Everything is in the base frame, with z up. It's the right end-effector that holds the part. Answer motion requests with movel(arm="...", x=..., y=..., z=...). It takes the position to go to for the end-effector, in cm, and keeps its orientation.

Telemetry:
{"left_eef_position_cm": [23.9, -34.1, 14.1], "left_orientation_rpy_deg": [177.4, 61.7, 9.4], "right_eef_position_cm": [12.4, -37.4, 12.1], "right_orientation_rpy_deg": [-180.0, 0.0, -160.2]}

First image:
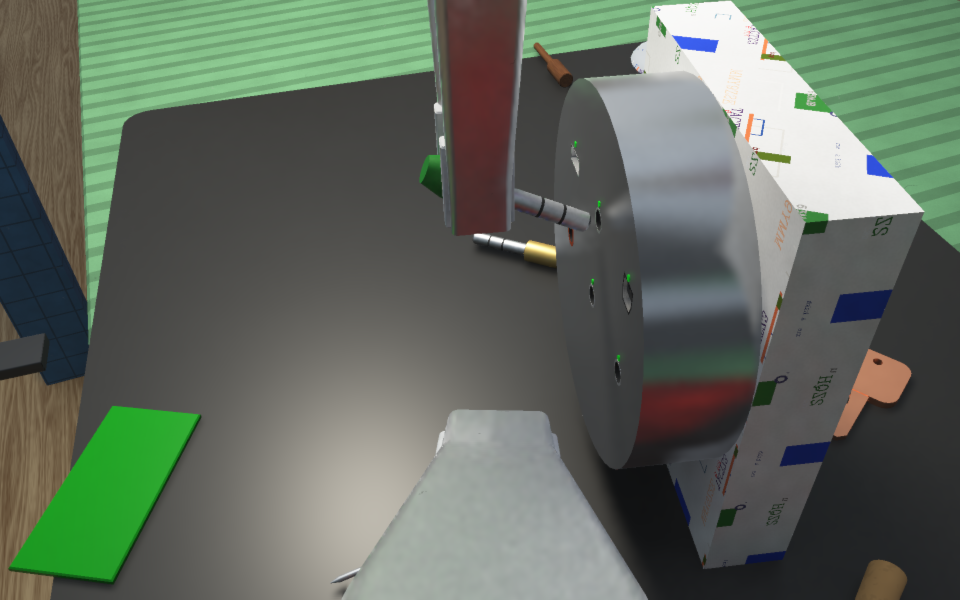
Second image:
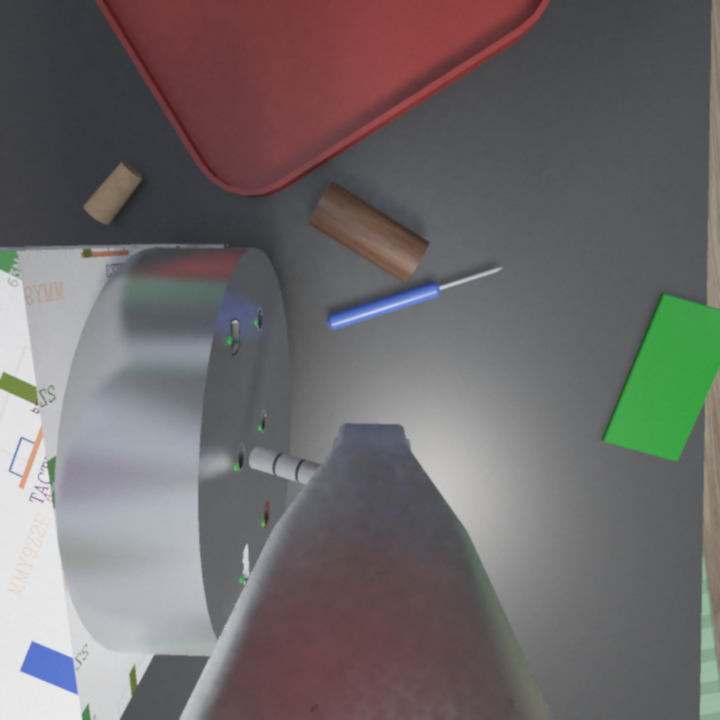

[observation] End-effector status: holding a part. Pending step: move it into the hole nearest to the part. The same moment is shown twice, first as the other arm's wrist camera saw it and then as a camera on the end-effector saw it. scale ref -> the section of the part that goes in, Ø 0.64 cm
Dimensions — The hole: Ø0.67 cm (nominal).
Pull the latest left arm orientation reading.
[177.4, 61.7, 9.4]
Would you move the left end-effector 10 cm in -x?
movel(arm="left", x=13.9, y=-34.1, z=14.1)
